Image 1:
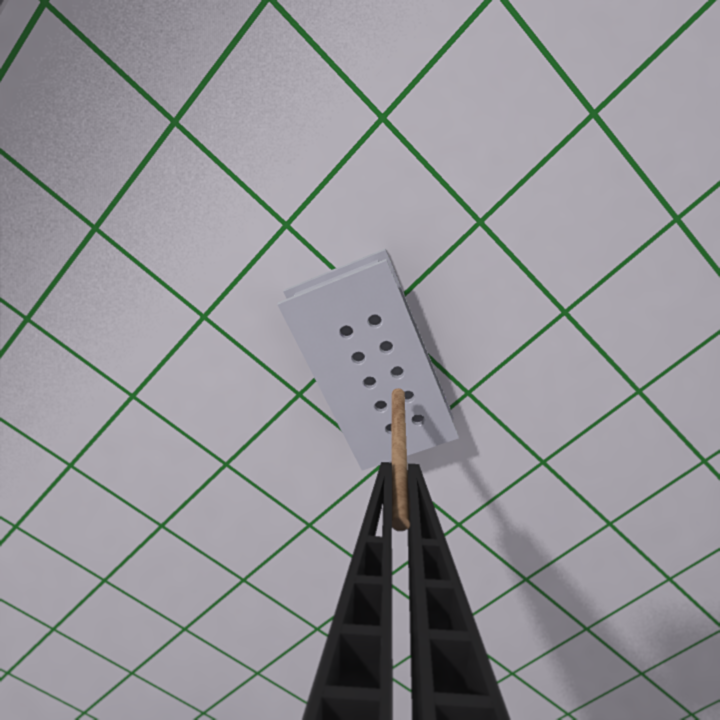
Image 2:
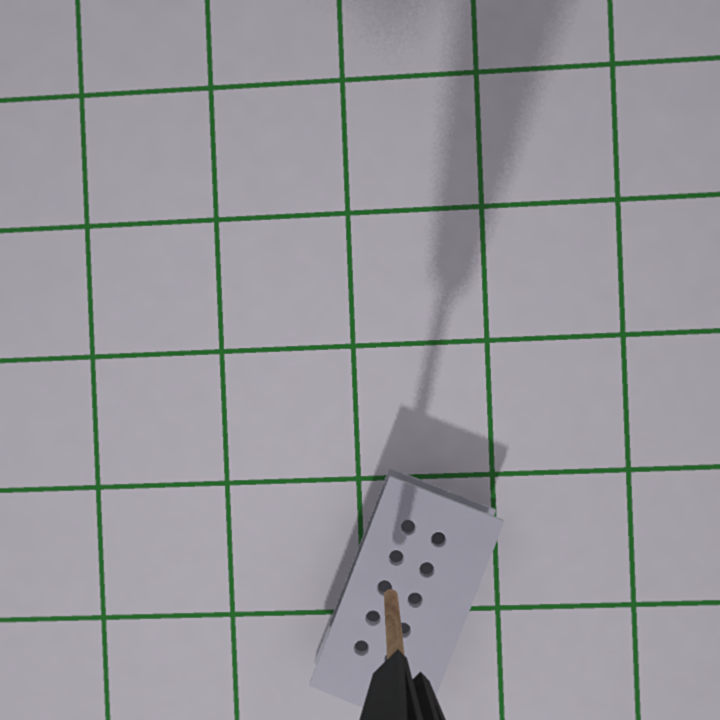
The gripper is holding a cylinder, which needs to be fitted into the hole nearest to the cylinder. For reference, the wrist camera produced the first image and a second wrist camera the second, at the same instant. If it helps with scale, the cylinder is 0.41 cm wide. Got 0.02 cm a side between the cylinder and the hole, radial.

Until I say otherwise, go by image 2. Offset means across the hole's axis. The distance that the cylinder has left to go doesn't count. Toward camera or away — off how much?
1.6 mm toward the camera.

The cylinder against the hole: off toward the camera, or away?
toward the camera

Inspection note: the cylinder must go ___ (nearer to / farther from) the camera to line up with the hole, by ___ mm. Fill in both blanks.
Farther from, 1.6 mm

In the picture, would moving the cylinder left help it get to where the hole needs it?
Yes

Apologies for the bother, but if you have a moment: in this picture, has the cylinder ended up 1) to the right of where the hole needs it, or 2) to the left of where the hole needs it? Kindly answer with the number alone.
1
